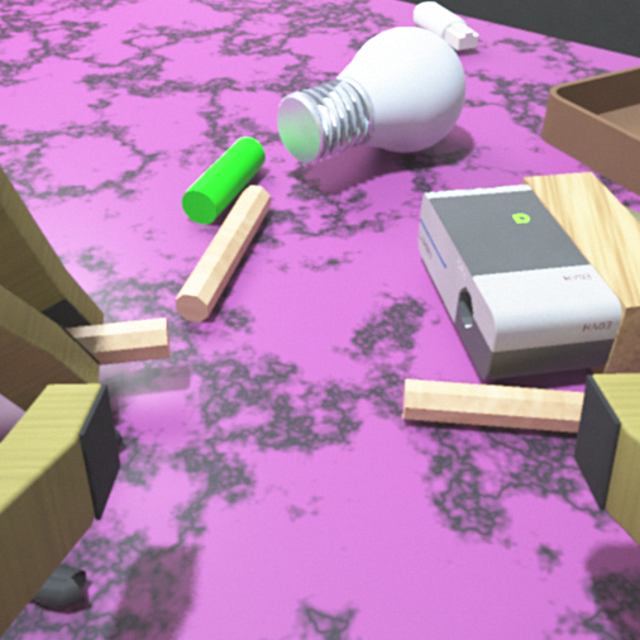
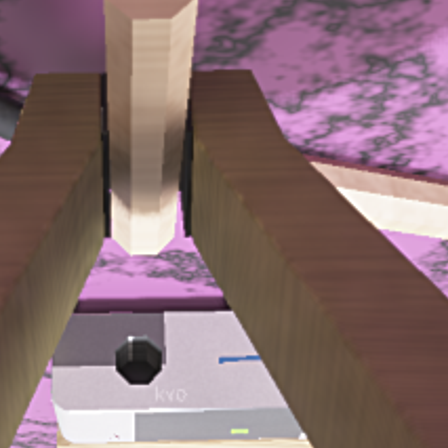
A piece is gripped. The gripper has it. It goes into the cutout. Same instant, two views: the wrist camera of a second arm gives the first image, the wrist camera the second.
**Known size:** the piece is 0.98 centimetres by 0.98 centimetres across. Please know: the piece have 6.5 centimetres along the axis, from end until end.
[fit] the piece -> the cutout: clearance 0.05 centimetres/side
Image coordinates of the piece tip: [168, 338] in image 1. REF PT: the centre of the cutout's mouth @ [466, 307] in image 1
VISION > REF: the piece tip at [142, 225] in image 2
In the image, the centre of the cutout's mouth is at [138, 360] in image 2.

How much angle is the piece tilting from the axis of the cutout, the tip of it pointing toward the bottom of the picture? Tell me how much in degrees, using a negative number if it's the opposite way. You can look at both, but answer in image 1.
0

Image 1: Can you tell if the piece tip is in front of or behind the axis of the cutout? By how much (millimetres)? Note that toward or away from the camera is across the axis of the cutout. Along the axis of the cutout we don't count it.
0 mm

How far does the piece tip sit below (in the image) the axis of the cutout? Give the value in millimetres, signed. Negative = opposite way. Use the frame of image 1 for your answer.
0

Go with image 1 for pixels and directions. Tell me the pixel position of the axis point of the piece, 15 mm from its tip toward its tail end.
[107, 344]

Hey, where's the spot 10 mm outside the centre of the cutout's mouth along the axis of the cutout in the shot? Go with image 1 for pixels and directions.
[430, 310]

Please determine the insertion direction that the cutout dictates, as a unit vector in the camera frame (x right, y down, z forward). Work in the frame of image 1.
[0.98, -0.10, 0.15]

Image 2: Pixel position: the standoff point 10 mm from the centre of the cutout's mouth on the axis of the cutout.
[139, 347]

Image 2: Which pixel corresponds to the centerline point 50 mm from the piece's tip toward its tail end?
[147, 59]

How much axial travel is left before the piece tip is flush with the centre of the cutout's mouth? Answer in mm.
79 mm

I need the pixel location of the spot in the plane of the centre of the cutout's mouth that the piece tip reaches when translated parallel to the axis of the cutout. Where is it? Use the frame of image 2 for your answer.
[138, 359]

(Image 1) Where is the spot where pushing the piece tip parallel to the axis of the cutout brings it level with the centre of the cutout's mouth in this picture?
[466, 307]
